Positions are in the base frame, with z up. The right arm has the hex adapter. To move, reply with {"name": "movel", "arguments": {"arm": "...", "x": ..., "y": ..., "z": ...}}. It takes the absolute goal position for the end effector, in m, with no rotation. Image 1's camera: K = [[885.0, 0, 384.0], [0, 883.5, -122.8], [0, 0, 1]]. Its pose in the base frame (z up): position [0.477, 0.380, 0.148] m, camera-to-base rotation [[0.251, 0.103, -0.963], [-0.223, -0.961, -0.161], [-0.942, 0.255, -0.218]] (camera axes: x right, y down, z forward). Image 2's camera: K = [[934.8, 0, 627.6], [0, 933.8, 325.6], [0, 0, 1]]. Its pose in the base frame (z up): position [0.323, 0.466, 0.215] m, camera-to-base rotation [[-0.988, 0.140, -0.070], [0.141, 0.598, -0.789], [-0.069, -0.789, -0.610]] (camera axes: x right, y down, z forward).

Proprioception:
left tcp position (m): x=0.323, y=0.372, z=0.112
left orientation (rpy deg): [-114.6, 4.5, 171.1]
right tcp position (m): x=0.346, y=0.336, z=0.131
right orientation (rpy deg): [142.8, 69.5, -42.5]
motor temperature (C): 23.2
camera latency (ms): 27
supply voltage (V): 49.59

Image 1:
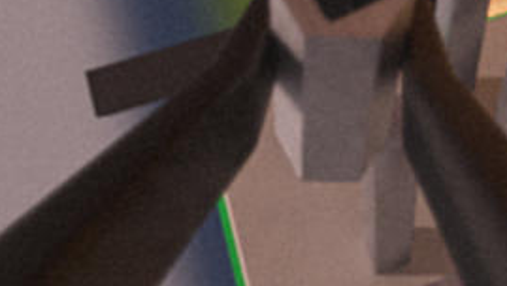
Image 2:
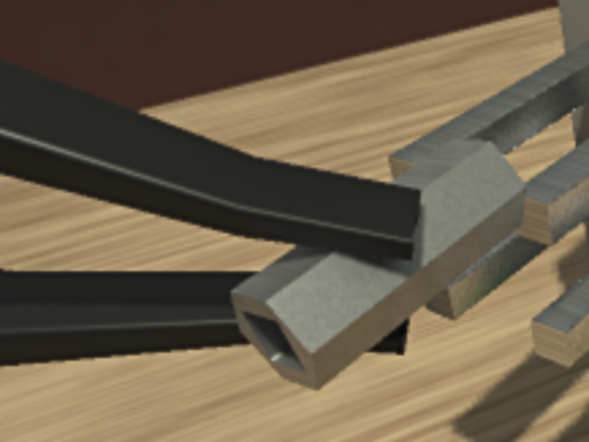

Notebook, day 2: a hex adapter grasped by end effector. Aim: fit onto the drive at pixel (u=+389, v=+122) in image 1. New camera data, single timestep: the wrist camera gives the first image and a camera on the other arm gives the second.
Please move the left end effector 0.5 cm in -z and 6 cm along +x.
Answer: {"name": "movel", "arguments": {"arm": "left", "x": 0.383, "y": 0.372, "z": 0.107}}
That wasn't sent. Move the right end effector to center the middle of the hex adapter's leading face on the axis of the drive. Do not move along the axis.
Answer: {"name": "movel", "arguments": {"arm": "right", "x": 0.345, "y": 0.337, "z": 0.120}}
